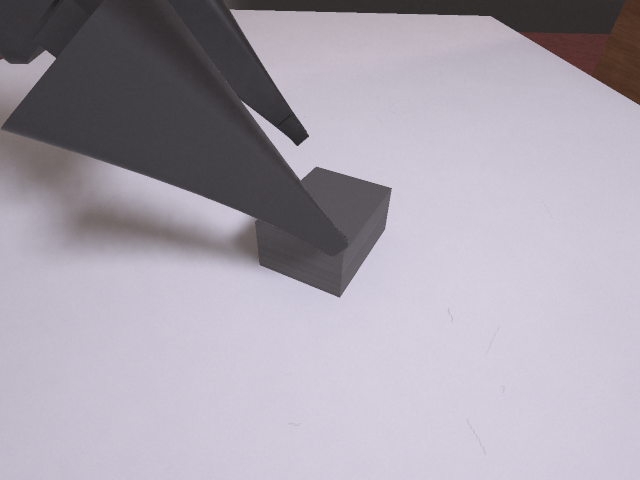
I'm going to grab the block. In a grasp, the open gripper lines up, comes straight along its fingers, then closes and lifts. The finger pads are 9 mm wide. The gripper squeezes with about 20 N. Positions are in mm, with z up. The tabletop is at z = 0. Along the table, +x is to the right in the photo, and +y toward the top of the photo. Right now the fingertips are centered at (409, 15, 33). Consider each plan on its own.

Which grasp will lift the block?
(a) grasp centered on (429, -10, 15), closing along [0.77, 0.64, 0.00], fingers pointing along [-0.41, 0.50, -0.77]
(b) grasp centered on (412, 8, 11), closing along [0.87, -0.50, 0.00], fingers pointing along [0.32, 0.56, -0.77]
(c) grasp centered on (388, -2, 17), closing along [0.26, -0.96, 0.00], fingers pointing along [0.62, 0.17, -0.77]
(b)

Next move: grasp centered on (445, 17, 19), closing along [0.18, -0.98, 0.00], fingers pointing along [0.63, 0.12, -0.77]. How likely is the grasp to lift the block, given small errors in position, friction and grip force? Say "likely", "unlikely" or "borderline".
unlikely

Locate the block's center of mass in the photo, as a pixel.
(326, 225)

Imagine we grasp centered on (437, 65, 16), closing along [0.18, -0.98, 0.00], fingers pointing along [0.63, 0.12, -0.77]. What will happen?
A finger hits the block on the way in.

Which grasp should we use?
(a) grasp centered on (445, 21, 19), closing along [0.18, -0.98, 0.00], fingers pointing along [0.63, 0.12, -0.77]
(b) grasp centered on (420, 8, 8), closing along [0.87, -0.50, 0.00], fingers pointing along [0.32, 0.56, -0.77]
(b)

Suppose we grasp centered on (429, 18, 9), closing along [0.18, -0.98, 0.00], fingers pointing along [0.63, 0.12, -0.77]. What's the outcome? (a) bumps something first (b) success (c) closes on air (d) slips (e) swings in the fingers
b

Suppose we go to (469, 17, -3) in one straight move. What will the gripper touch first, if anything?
The table

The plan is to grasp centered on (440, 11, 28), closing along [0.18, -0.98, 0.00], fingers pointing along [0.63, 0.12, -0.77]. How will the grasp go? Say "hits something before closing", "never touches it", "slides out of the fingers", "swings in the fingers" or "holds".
never touches it

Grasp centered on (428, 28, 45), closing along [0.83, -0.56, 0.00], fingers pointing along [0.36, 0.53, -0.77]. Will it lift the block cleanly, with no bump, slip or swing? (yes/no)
no

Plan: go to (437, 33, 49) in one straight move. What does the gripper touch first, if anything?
Nothing

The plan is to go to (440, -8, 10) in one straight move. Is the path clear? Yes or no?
No
